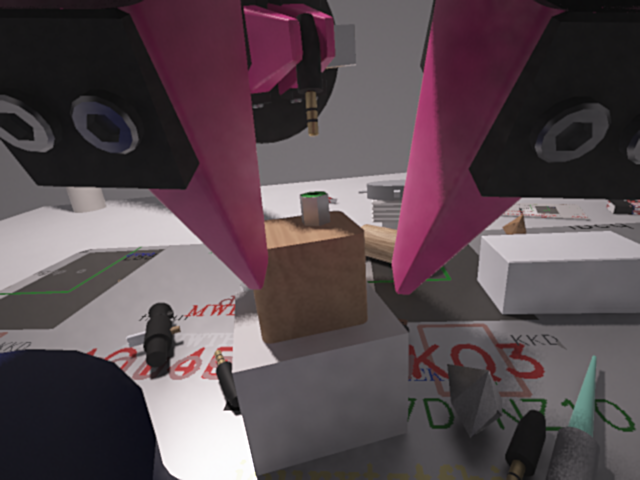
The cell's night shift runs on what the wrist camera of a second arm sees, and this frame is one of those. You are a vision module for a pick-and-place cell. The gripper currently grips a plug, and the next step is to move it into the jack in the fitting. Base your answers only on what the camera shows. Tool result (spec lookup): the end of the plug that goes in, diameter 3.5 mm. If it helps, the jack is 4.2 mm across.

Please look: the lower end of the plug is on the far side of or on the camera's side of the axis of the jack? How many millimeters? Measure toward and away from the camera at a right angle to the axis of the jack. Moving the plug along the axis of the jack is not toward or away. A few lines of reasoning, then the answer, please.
Tip at (313, 135), jack at (313, 194)
Gap along the axis ≈ 18.5 mm
Pushed straight in, it lands at (318, 190)
Its miss has a component of 3.2 px away from the camera
Scale that way ≈ 0.6 px/mm
Offset = 3.2 / 0.6 = 5.3 mm
Final answer: 5.3 mm to the far side
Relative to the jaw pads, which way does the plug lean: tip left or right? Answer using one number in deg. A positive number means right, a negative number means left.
-8
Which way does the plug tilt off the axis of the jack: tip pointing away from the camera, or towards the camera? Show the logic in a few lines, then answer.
Tip at (313, 135)
30 mm back along its center line: (306, 37)
If it were straight, that would be at (304, 32)
The difference has a component of 3.9 px away from the camera
At about 0.81 px/mm, that's 3.9 / 0.81 = 4.8 mm
Its top leans asin(4.8 / 30) = 9° that way, so its tip points towards the camera
Final answer: towards
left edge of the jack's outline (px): (307, 194)
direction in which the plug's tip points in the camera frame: [0.07, 0.98, 0.19]
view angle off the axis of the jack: 78°
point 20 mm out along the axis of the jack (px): (307, 132)
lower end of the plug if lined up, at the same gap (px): (308, 137)
